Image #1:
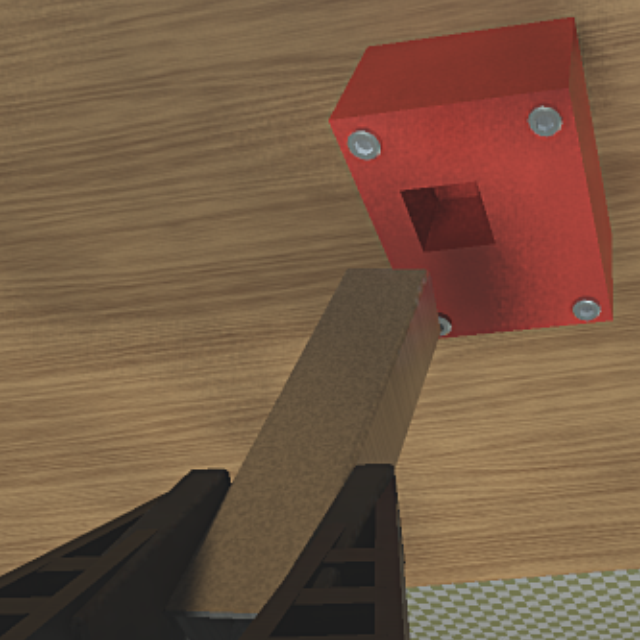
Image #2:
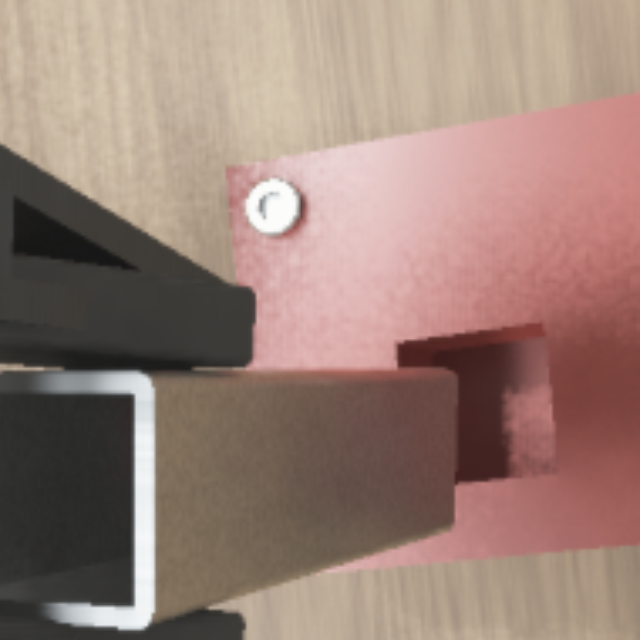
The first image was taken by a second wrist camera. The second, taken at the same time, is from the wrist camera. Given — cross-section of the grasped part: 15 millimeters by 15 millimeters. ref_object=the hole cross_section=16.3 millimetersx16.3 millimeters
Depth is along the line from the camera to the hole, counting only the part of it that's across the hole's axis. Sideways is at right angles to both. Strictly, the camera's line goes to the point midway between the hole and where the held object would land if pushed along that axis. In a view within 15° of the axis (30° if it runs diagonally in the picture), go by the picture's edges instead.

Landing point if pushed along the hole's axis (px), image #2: (443,450)

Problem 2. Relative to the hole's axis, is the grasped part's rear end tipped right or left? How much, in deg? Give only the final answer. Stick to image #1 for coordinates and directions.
Left, 4°
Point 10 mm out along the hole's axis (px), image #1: (441,247)

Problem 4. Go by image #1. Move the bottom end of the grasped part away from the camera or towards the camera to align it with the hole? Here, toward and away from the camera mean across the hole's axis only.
Away

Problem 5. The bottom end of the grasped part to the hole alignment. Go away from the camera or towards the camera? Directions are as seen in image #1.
Away

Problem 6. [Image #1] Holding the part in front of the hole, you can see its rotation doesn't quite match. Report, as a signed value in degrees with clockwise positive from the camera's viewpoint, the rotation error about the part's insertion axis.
+8 degrees

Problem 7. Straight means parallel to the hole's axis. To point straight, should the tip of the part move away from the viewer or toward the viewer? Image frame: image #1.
toward
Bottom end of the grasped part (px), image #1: (394,302)
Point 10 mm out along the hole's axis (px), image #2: (457,404)
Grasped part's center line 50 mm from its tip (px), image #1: (294,536)
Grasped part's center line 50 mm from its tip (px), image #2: (148,482)
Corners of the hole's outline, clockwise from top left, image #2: (394,342), (543,321), (558,473), (409,489)
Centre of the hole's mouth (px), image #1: (449,218)
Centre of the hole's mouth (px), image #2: (475,407)

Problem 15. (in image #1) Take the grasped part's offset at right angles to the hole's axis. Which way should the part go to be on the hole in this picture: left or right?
right

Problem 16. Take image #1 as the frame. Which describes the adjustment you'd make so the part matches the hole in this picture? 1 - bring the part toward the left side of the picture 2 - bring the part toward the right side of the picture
2
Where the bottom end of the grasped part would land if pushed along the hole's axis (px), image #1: (423,205)
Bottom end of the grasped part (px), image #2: (377,450)

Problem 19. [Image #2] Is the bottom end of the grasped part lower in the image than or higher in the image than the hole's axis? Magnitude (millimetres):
Lower, 4.7 mm

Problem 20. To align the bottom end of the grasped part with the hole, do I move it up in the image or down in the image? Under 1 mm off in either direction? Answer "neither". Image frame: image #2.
Up
